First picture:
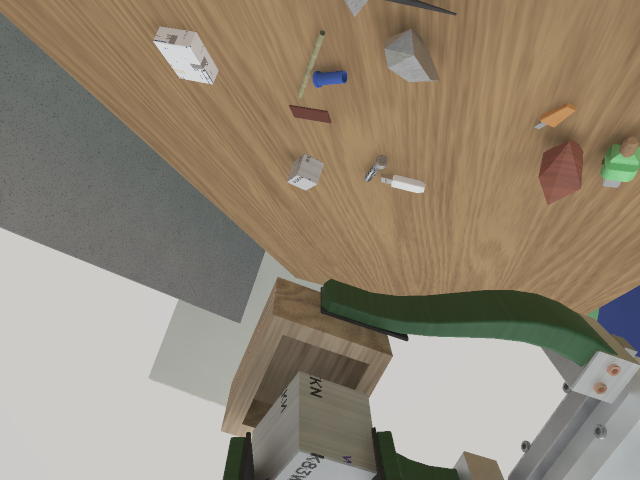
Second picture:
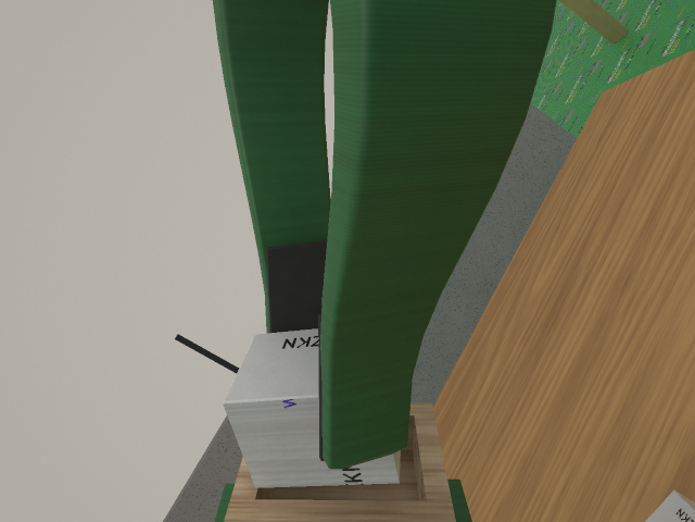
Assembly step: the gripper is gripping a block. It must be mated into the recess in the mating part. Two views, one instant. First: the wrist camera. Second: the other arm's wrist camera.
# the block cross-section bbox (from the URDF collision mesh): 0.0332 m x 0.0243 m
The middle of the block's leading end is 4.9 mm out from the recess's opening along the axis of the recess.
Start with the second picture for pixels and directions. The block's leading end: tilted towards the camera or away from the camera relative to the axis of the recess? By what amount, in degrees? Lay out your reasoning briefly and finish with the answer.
Leading end at [333, 444]
20 mm back along its center line: [315, 380]
If it were straight, that would be at [331, 375]
The difference has a component of 3.9 px towards the camera
At about 2.52 px/mm, that's 3.9 / 2.52 = 1.5 mm
Its back end leans asin(1.5 / 20) = 4° that way, so its leading end points away from the camera
Final answer: Away, 4 degrees
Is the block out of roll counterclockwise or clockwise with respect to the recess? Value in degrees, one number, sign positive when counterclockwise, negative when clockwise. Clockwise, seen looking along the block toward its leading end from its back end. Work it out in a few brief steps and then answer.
Across its leading end, its midline runs from [270, 447] to [399, 441]
Matched to the recess, that would run from [269, 453] to [399, 436]
So it's rolled about 6° clockwise
Final answer: -6
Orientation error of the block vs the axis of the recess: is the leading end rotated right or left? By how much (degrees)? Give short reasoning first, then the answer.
Leading end at [333, 444]
20 mm back along its center line: [315, 380]
If it were straight, that would be at [331, 375]
The difference has a component of 15.6 px left
At about 4.38 px/mm, that's 15.6 / 4.38 = 3.6 mm
Its back end leans asin(3.6 / 20) = 10° that way, so its leading end points right
Final answer: Right, 10 degrees
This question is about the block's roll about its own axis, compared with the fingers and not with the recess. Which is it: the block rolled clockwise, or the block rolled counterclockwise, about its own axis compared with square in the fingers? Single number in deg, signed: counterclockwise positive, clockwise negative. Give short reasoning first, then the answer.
Across its leading end, its midline runs from [270, 447] to [399, 441]
Square in the fingers, that would run from [270, 474] to [392, 417]
So it's rolled about 30° clockwise
Final answer: -30
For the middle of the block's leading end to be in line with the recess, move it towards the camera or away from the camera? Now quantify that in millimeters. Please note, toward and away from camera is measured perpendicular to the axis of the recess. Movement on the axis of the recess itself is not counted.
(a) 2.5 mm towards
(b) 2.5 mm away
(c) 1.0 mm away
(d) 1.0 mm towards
b
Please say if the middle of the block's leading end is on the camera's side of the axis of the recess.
Yes
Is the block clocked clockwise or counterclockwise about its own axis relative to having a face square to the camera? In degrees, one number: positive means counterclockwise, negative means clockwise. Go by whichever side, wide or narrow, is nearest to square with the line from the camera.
-20
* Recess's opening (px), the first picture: [303, 395]
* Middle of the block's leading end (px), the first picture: [308, 412]
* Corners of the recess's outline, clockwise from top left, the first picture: [282, 334], [369, 364], [322, 448], [241, 424]
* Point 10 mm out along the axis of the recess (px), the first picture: [303, 417]
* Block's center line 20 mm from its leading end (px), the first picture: [309, 471]
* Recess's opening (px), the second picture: [342, 453]
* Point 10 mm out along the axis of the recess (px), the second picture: [341, 420]
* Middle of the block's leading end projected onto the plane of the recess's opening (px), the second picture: [334, 460]
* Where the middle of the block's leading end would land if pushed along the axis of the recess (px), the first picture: [308, 401]
